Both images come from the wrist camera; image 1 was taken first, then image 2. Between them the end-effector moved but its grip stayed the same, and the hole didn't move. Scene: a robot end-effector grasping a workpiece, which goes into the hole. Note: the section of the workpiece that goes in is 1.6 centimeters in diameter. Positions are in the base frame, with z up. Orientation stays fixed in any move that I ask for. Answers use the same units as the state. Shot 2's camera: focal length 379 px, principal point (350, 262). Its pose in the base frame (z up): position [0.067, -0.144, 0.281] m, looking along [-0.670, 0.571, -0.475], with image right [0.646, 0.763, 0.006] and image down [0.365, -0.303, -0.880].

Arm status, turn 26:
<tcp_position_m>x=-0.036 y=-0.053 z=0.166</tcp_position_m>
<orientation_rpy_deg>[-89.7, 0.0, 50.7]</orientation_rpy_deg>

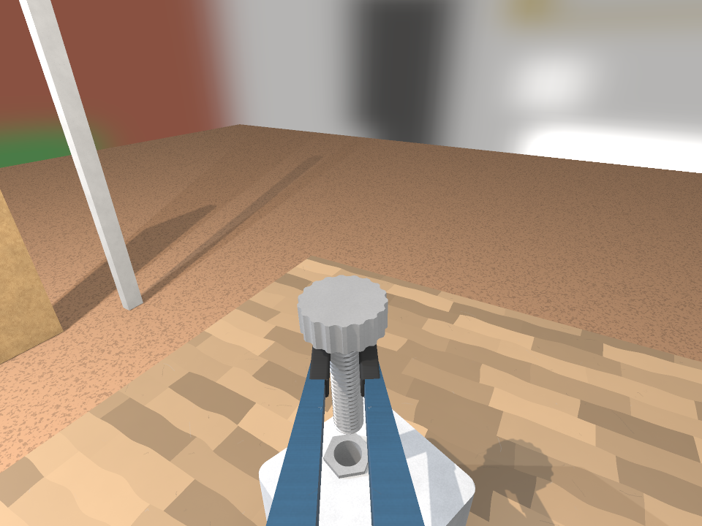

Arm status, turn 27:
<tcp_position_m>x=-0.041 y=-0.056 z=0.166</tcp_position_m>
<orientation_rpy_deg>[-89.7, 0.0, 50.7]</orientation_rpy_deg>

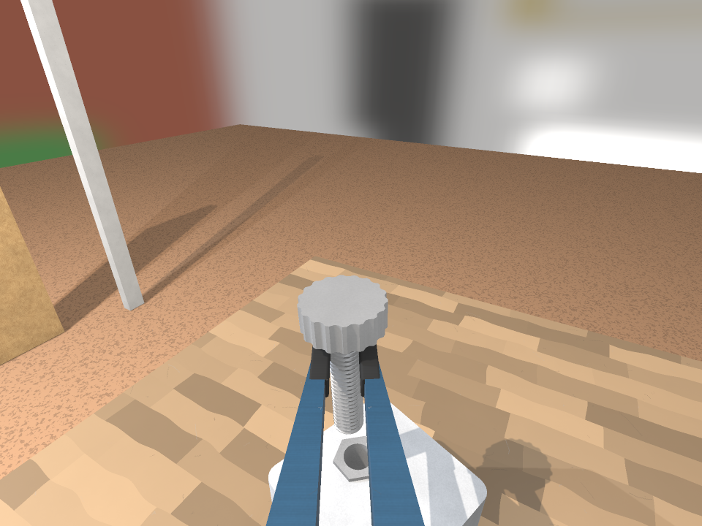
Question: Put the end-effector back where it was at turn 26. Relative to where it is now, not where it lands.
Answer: x=0.005 y=0.003 z=0.000

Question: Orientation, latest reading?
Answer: [-89.7, 0.0, 50.7]
